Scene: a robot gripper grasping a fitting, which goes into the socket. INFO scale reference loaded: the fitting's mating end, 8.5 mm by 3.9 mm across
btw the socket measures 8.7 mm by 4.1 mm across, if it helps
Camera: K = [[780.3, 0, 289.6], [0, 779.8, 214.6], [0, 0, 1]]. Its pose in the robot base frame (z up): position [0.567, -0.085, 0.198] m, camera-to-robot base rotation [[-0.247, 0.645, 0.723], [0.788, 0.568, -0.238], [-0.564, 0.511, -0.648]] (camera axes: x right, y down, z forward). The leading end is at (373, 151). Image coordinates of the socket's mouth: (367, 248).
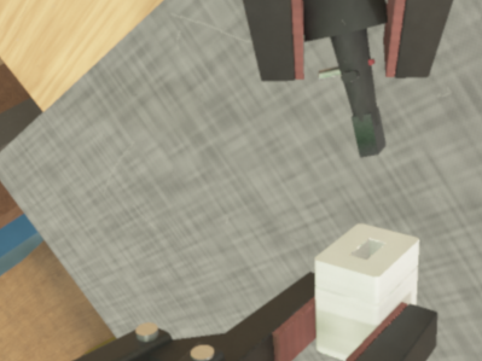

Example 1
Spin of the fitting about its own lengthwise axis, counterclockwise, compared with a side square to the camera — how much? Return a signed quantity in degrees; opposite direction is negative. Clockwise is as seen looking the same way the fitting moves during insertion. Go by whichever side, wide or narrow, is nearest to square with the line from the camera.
-14
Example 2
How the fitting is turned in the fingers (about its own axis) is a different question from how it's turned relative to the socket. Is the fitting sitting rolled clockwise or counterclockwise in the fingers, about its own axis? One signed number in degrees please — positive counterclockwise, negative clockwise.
-16
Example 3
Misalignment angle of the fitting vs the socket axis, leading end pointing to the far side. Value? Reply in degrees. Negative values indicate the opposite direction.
-11
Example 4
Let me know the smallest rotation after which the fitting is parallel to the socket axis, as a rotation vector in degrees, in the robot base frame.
[1, 4, -16]
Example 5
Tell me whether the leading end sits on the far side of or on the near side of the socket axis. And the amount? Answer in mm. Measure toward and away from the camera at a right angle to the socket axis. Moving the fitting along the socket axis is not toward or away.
Near side, 1.9 mm
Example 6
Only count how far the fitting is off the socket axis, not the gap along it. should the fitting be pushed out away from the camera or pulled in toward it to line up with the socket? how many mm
pushed out away from the camera, 1.9 mm
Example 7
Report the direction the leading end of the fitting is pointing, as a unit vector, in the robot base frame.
[0.72, 0.66, 0.21]
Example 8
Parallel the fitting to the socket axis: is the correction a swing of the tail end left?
No
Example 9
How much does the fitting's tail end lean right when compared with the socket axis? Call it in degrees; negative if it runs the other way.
-12
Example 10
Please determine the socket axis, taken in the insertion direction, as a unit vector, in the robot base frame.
[0.89, 0.43, 0.16]
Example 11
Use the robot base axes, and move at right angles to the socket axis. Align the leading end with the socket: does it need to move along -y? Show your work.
Move right ≈ -0.9 mm, along [-0.31, 0.82, -0.49]
Move to the far side ≈ 1.9 mm, along [0.34, -0.38, -0.86]
y: -0.9 × 0.82 + 1.9 × -0.38 = -1.5 mm
Final answer: Yes
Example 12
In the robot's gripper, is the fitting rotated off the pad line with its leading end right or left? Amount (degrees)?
Right, 12 deg
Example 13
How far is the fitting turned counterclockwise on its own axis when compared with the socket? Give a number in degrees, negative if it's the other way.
18
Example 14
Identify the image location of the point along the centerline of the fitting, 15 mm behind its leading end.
(358, 78)
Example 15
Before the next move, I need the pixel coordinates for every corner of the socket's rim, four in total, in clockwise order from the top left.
(349, 254), (369, 238), (385, 242), (366, 259)
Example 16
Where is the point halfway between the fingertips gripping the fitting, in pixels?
(343, 60)
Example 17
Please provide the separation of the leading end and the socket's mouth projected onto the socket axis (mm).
23.3 mm
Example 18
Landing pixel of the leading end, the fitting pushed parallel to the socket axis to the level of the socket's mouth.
(371, 253)
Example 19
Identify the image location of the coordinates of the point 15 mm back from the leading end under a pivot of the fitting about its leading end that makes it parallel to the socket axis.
(374, 79)
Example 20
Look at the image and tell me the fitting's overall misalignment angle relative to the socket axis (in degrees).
16 deg
